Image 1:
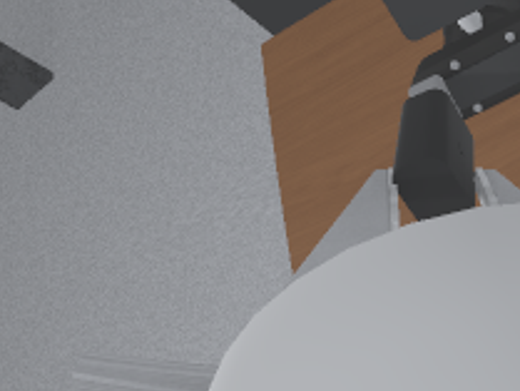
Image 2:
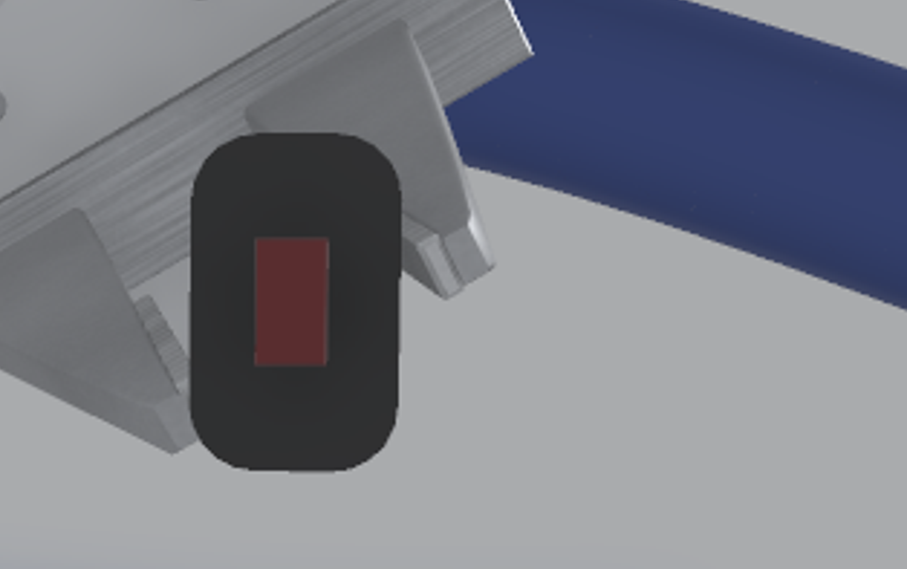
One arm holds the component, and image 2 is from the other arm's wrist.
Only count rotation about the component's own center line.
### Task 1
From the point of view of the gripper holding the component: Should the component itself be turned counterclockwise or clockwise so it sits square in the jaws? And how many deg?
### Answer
Clockwise, 31 deg
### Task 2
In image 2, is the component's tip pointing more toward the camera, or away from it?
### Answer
Toward
